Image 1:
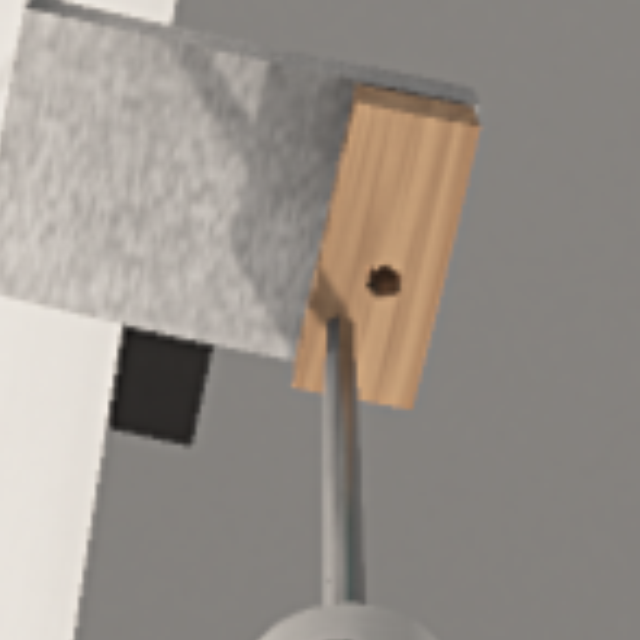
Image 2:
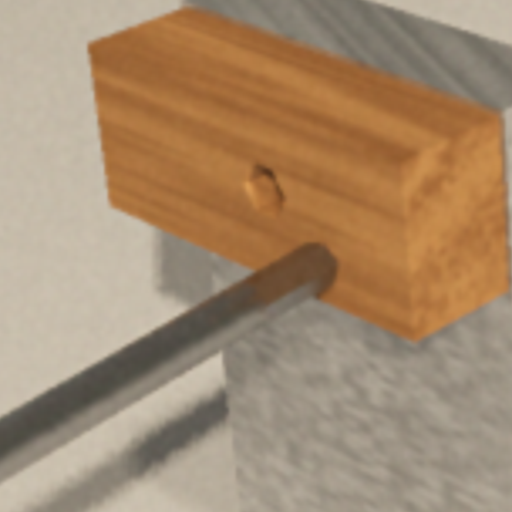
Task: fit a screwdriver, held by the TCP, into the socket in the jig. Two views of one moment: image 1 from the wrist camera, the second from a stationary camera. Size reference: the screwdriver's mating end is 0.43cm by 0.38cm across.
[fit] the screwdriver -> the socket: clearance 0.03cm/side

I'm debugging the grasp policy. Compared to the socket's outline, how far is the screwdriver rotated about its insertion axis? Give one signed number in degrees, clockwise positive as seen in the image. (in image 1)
-12°

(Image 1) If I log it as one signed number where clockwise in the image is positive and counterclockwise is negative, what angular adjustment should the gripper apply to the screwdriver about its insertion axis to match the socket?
12°

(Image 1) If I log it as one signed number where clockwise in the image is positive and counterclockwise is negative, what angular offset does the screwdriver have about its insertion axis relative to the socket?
-12°

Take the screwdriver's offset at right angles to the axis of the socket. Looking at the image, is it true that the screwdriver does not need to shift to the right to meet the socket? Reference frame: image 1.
No

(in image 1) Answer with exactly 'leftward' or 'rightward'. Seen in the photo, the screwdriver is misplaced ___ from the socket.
leftward

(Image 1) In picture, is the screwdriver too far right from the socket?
No

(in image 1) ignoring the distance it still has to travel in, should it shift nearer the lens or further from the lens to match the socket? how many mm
nearer the lens, 6 mm

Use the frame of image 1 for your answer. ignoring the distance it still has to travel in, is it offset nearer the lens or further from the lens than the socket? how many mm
further from the lens, 6 mm

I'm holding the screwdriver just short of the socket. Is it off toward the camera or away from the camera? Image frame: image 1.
It's off away from the camera.

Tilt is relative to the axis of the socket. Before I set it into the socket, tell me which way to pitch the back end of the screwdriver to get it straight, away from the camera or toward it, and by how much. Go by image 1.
Toward the camera by 10°
